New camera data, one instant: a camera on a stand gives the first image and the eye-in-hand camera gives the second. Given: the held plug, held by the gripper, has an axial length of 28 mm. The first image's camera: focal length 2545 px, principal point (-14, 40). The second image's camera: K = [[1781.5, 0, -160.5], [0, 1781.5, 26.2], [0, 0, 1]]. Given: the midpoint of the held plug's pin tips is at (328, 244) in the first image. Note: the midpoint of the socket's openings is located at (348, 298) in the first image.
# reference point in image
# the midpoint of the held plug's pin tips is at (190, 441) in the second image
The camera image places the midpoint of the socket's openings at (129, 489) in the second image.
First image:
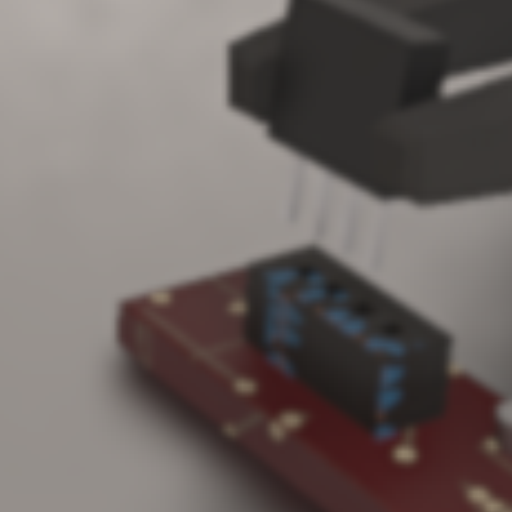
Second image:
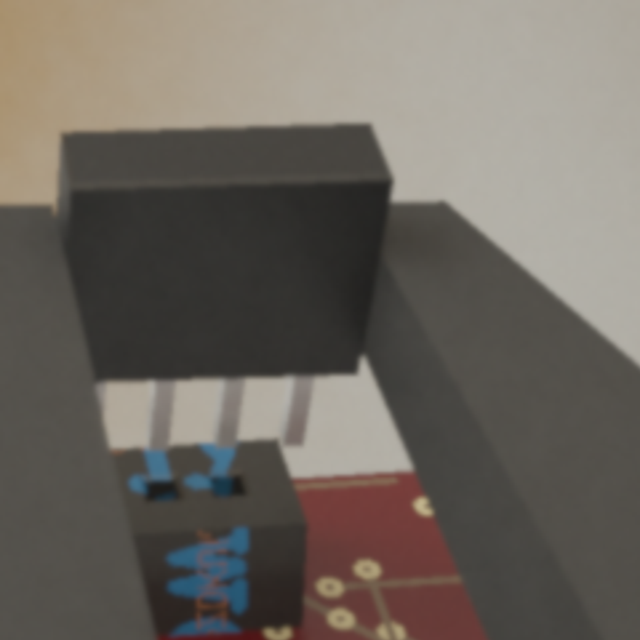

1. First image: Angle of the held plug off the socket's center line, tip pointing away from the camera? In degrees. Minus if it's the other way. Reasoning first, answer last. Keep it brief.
Tip at (328, 244)
20 mm back along its center line: (357, 79)
If it were straight, that would be at (341, 85)
The difference has a component of 9.4 px away from the camera
At about 3.59 px/mm, that's 9.4 / 3.59 = 2.6 mm
Its back end leans asin(2.6 / 20) = 7° that way, so its tip points toward the camera
=> -7
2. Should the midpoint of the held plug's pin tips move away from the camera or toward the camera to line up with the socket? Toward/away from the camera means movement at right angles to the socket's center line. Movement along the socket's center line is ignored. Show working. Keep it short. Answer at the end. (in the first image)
The first image: tip at (328, 244), socket at (348, 298)
The second image: tip at (190, 441), socket at (129, 489)
Let g be the gap along the axis, d the offset away from the first image's camera, and s the offset to the right in the first image
s ≈ -2.7 mm
In the first image it looks 5.9 mm out along the axis: 0.88 g + 0.48 d = 5.9
In the second image it looks 4.6 mm across the axis (right is positive): 0.85 d - 0.53 s = 4.6
Solving: g = 4.7 mm, d = 3.7 mm
=> Toward
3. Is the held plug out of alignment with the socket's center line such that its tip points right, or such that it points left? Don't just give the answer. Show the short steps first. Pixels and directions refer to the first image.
Tip at (328, 244)
20 mm back along its center line: (357, 79)
If it were straight, that would be at (341, 85)
The difference has a component of 15.0 px right
At about 9.0 px/mm, that's 15.0 / 9.0 = 1.7 mm
Its back end leans asin(1.7 / 20) = 5° that way, so its tip points left
=> Left
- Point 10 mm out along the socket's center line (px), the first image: (354, 220)
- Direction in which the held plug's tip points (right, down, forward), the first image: [-0.12, 0.95, 0.28]
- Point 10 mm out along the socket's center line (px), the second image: (128, 385)
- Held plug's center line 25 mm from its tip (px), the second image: (220, 187)
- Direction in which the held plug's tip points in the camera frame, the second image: [0.03, 0.82, 0.57]
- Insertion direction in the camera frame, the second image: [0.08, 0.90, 0.44]
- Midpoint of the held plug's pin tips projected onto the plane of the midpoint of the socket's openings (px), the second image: (190, 489)
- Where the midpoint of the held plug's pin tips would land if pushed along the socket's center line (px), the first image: (325, 280)
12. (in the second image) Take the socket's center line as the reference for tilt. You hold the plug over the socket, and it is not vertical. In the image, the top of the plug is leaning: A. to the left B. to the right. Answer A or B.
B
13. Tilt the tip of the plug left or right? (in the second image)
Right
